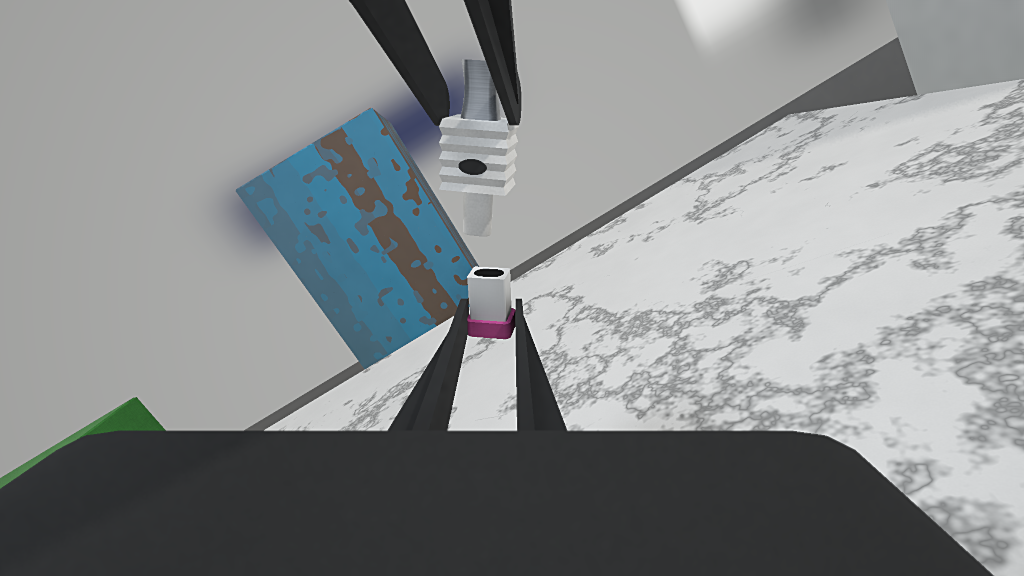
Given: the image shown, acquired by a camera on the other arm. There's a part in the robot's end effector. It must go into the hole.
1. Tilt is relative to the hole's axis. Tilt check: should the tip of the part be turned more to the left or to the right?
right
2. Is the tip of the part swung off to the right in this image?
No.
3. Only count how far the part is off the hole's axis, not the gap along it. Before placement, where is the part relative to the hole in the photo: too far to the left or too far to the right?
It's too far to the left.
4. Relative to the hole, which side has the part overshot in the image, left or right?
Left
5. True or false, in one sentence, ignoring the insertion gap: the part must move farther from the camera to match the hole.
True, it must move farther from the camera.
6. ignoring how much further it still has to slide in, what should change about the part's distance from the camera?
make it farther
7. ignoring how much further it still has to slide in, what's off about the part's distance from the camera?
it's too close
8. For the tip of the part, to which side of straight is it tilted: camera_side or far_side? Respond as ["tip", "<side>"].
["tip", "camera_side"]
